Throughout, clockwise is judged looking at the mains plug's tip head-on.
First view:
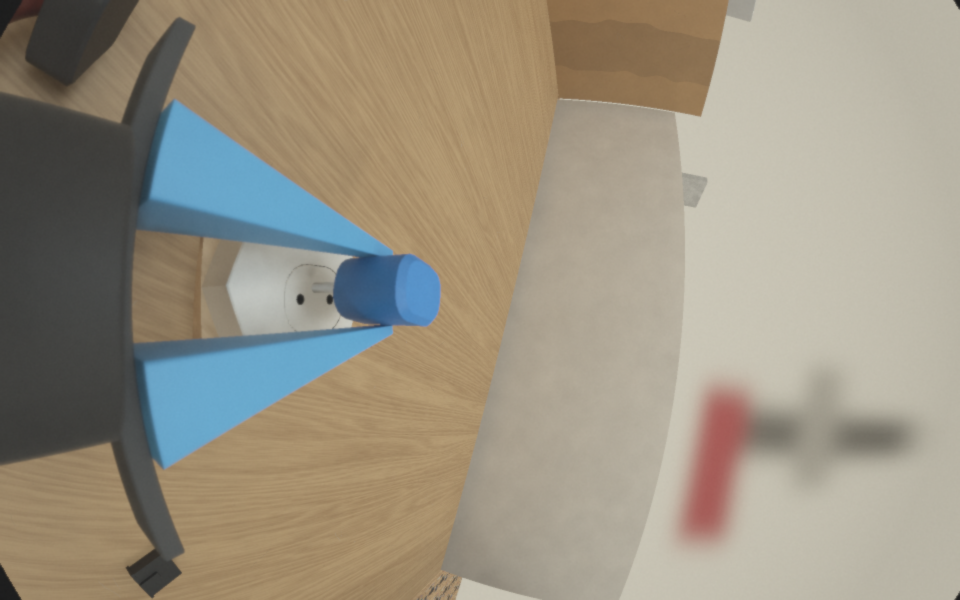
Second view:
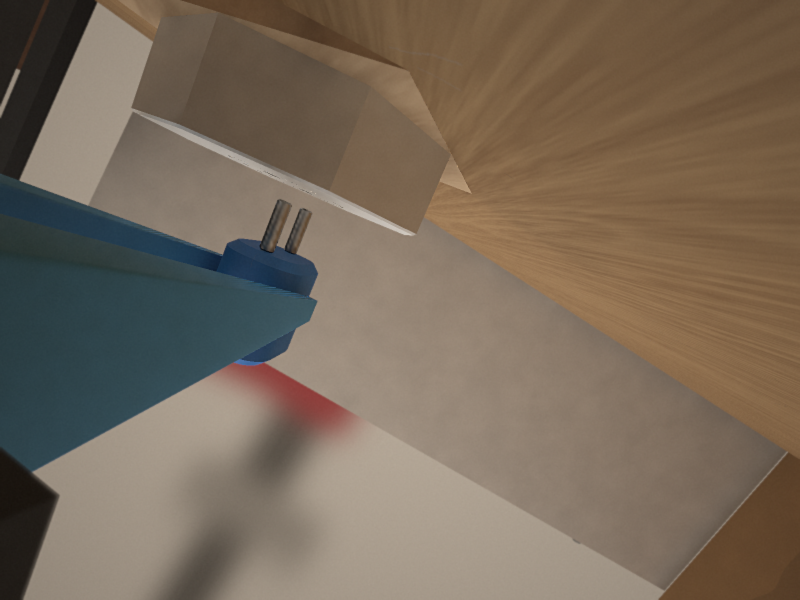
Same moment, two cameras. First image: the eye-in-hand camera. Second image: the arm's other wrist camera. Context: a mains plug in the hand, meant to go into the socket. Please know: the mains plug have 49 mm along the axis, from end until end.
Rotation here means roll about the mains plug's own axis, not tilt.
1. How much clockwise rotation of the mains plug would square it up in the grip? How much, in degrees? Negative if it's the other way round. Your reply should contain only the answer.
12
